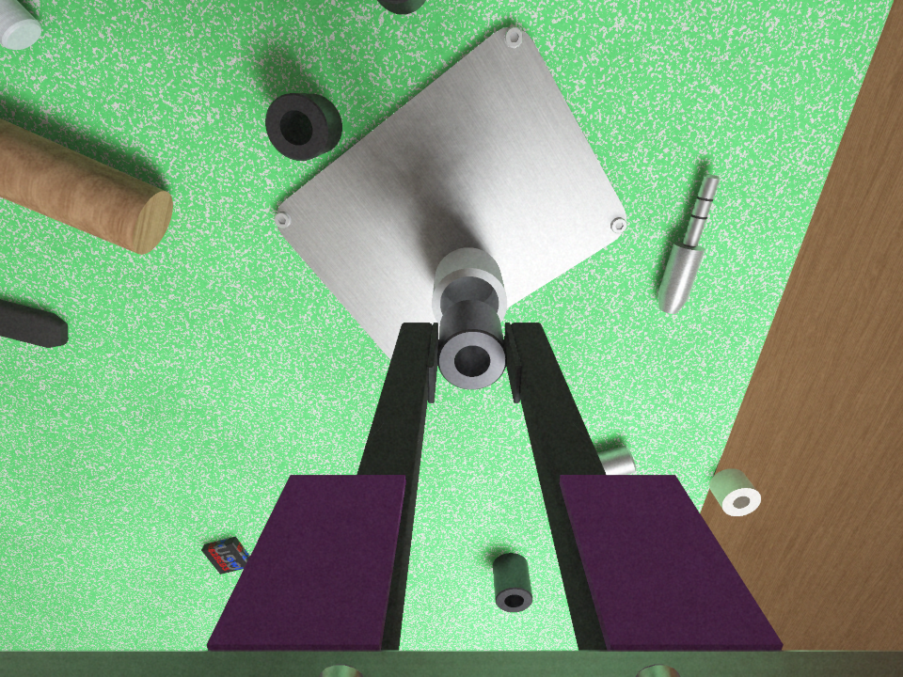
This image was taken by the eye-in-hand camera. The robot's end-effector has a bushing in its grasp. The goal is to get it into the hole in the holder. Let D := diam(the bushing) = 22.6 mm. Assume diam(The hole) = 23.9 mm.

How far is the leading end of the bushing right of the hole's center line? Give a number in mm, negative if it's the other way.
-0.2

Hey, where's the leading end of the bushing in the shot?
[470, 328]

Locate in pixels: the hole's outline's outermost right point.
[498, 302]

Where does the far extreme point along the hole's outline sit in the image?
[470, 330]

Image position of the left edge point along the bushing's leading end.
[439, 329]

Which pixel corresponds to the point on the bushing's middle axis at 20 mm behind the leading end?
[471, 354]

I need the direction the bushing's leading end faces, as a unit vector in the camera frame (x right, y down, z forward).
[-0.01, -0.45, 0.89]

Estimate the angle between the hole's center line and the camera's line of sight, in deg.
22.5°

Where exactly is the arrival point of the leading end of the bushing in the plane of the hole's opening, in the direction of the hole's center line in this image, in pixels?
[469, 305]

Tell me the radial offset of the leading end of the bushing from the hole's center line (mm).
0.6 mm
